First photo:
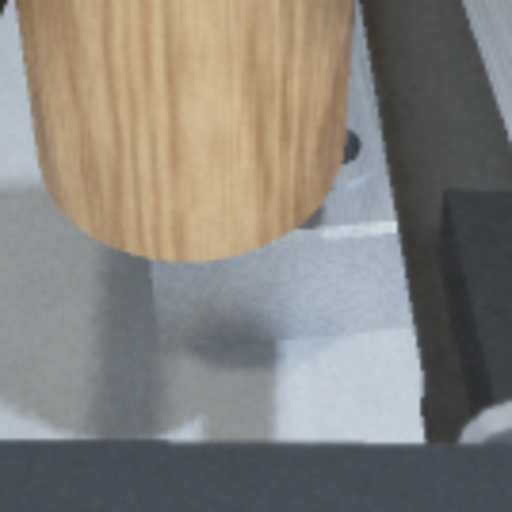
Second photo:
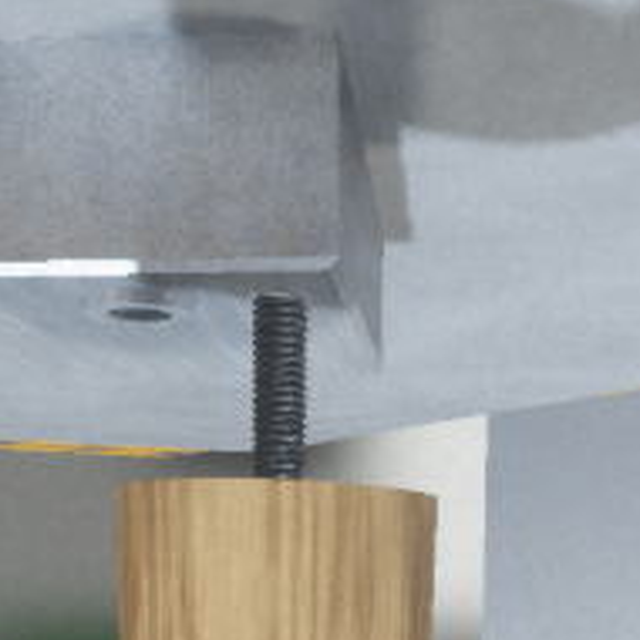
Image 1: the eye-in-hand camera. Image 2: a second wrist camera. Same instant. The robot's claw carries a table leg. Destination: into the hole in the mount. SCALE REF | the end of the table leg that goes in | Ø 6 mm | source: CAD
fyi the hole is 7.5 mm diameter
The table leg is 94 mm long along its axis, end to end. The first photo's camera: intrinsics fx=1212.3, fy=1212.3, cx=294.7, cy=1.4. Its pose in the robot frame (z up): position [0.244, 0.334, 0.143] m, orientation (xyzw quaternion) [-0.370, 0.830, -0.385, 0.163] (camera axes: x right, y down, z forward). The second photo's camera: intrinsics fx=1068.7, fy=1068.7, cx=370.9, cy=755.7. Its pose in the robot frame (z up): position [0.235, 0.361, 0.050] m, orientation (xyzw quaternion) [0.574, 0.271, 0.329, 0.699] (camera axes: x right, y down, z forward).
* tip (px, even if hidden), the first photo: (195, 241)
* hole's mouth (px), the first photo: (333, 145)
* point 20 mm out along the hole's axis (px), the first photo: (338, 33)
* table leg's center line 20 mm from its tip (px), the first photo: (192, 132)
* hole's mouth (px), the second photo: (140, 314)
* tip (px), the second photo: (281, 298)
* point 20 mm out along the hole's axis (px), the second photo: (146, 489)
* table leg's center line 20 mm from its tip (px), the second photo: (278, 497)
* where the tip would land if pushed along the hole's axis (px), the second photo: (280, 281)
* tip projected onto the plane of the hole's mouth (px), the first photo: (195, 249)

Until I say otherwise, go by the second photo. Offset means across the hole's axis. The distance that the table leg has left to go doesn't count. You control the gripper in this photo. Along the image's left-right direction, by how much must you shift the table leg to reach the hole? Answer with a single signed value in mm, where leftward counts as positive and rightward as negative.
+15.4 mm

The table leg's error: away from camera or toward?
Toward the camera.

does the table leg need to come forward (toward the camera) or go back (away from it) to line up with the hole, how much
back, 19.0 mm

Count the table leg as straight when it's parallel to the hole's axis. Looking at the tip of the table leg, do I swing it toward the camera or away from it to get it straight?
Toward

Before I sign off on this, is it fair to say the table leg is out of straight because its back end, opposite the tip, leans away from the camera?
No

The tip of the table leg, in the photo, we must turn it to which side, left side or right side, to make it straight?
left

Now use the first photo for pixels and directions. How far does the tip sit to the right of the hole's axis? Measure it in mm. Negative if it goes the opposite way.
-17.5
